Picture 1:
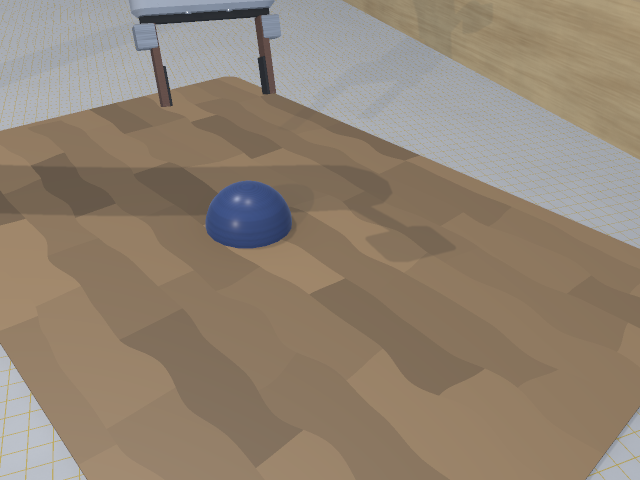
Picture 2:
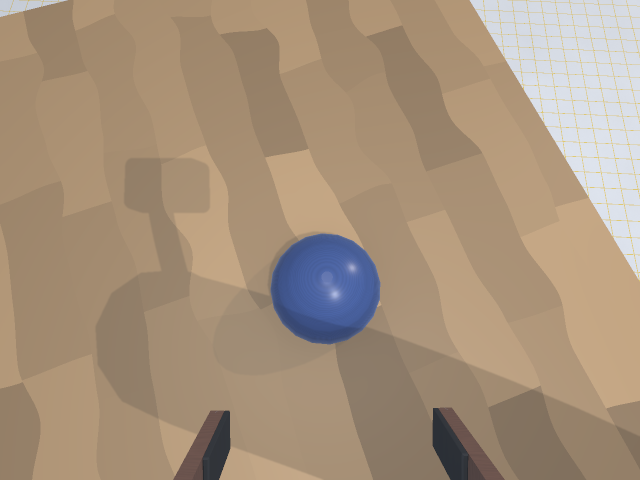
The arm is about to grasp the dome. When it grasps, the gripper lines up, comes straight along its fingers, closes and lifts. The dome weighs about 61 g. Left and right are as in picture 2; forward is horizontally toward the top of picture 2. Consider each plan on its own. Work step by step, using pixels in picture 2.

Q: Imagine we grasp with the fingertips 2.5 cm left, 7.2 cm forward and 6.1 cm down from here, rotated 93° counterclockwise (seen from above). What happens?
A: Open fingertips: (283, 219) and (288, 353)
Their height above the table: 2.3 cm
Way in: clear.
The fingers overlap it by 1.6 cm from their tips.
They meet a corner or a slope.
That's too steep for friction to hold.
Answer: It slips out of the fingers as they lift.

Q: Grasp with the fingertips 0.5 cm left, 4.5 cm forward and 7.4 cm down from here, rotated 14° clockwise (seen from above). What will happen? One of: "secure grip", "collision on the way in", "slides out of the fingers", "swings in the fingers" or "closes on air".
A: Open fingertips: (253, 313) and (382, 344)
Their height above the table: 1.0 cm
Way in: clear.
The fingers overlap it by 1.4 cm from their tips.
They meet a corner or a slope.
That's too steep for friction to hold.
Answer: slides out of the fingers

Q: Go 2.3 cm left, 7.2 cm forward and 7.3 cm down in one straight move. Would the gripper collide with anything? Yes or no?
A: Path of the gripper's tip: (331, 428) to (289, 286)
Height above the table: 8.4 cm to 1.1 cm
After 8.6 cm, a finger hits the dome at (364, 291).
Answer: Yes
